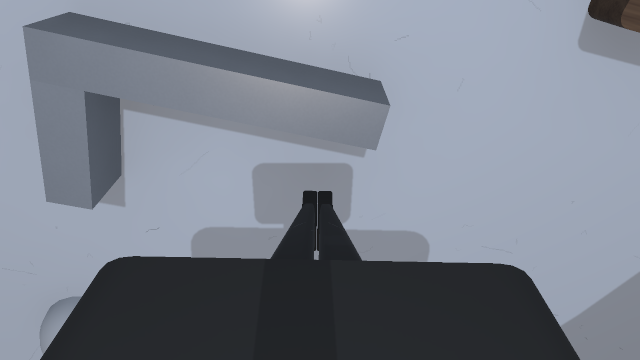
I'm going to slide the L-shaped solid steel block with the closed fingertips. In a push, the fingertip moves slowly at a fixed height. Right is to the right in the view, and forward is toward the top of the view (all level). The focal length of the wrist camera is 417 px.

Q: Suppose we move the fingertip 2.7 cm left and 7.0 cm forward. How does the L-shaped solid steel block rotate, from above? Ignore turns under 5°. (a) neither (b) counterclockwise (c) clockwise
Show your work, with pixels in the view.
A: The push goes from (317, 200) to (229, 9).
In the view, it goes mostly up.
The center of mass is at (178, 97).
The push's line passes right of the center of mass.
Pushing up, right of the center of mass, turns it counterclockwise.
Answer: b
